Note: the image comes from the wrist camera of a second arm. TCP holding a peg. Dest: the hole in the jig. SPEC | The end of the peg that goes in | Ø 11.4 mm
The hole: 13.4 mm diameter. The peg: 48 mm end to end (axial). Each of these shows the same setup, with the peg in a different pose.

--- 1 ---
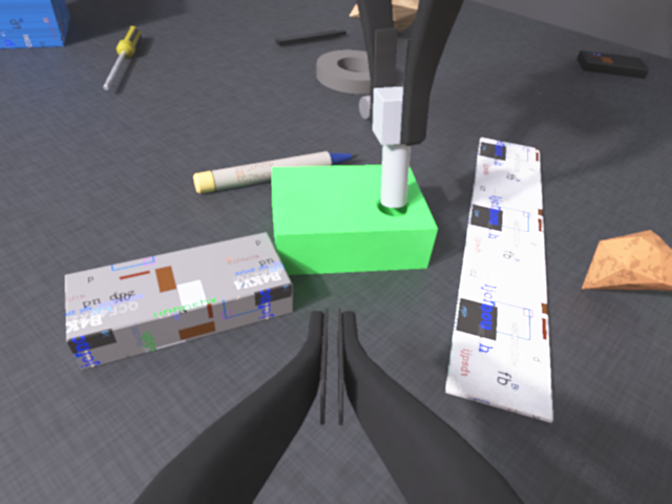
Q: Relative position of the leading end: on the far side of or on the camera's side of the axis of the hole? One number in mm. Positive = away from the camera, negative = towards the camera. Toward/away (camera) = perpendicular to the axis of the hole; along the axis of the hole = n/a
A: 2.0

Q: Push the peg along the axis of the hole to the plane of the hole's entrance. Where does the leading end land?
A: (393, 203)

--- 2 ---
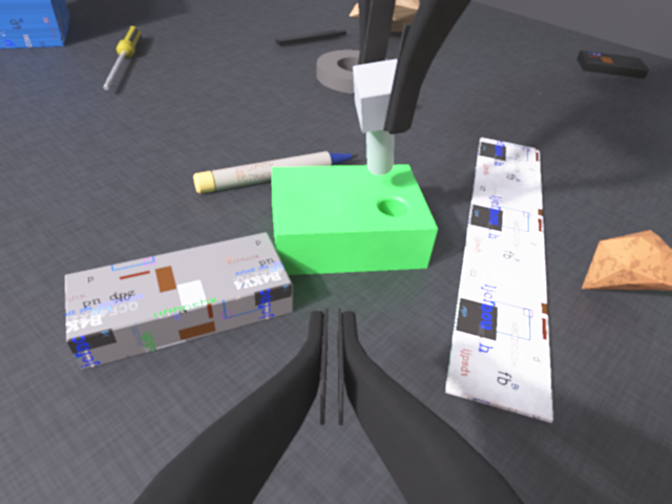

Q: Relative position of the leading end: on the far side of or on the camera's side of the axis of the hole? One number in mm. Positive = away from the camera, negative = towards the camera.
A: 10.4

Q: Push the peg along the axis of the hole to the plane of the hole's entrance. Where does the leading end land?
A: (376, 189)

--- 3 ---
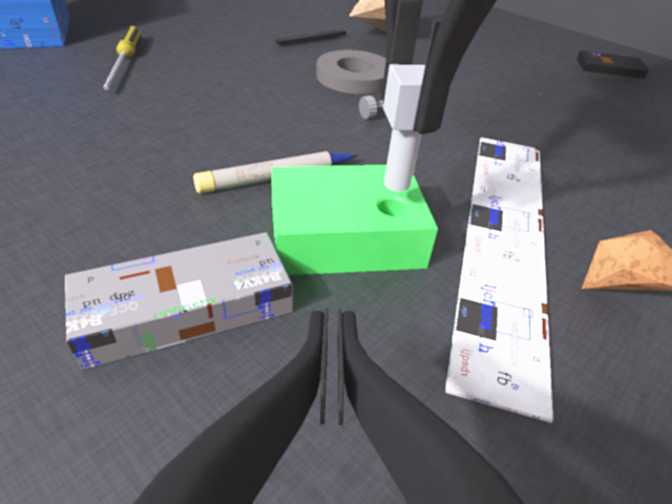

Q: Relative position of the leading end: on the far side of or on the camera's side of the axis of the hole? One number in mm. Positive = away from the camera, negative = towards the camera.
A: 0.0

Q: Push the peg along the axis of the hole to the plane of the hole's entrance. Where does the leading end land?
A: (393, 206)

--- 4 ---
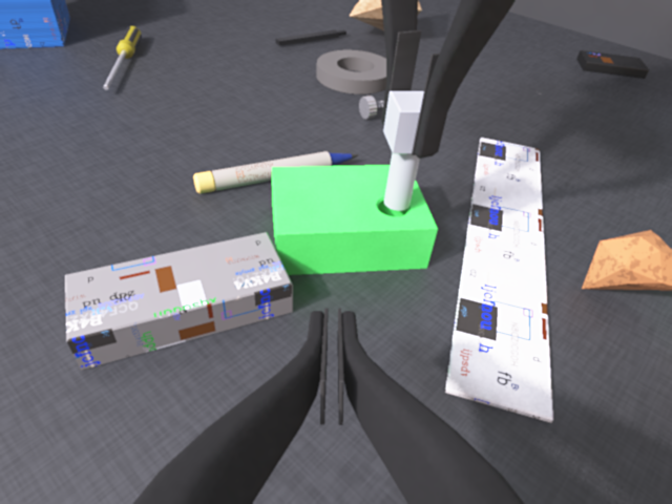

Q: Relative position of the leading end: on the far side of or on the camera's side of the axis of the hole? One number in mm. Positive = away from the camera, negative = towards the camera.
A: 1.0

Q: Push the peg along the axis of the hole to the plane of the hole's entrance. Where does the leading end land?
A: (396, 205)

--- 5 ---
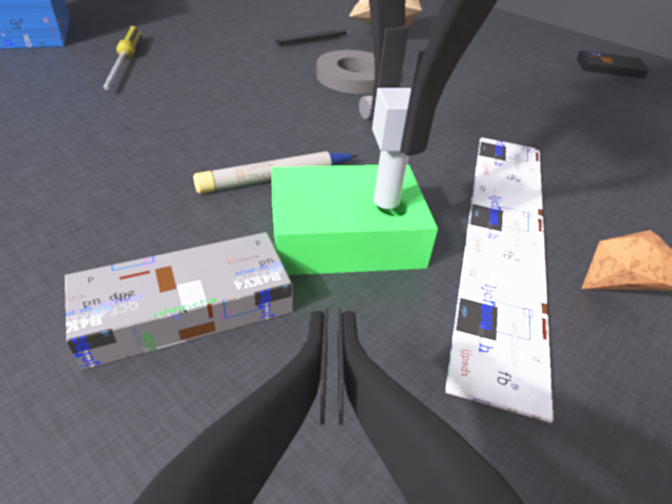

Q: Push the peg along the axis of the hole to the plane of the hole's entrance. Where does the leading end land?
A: (385, 205)
